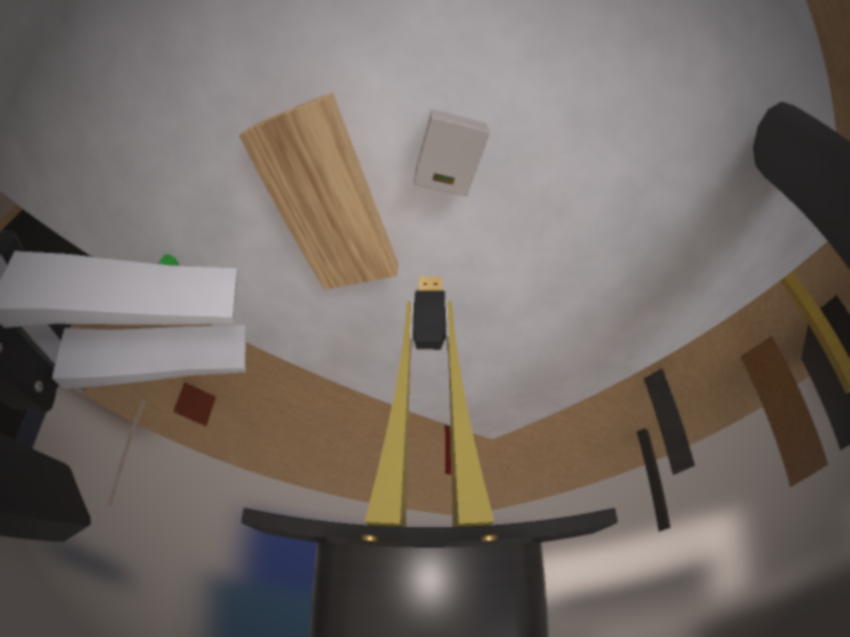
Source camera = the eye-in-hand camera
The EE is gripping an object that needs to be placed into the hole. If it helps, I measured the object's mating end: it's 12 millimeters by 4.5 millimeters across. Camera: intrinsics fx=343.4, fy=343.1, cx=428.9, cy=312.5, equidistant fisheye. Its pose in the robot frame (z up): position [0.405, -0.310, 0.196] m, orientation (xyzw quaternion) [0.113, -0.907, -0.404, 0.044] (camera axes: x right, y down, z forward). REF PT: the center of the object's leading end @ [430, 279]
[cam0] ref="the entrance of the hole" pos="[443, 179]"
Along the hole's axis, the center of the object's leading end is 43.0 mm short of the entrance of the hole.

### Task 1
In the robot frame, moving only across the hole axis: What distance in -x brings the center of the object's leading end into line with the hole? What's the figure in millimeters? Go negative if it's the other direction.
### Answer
-2.4
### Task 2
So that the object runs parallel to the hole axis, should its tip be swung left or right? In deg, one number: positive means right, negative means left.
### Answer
-0.7
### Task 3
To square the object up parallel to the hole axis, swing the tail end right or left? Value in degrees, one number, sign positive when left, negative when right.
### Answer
-0.7
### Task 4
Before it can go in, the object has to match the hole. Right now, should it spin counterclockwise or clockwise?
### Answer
clockwise
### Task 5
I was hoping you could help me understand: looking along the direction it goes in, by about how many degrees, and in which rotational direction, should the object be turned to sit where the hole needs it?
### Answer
13.9° clockwise
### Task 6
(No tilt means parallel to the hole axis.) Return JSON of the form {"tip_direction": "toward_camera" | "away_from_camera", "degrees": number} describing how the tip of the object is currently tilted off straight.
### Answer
{"tip_direction": "toward_camera", "degrees": 2.6}
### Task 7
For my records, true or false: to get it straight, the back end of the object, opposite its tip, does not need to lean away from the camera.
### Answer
True
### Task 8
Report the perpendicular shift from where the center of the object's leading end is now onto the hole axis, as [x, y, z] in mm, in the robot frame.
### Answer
[2.4, -38.4, 0.0]
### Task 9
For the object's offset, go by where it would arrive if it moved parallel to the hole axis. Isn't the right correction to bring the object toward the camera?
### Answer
Yes
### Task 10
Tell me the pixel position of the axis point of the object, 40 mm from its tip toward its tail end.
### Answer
[428, 341]
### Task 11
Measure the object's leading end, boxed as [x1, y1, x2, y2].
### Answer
[419, 275, 441, 282]
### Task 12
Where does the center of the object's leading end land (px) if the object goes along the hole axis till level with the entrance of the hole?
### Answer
[431, 233]
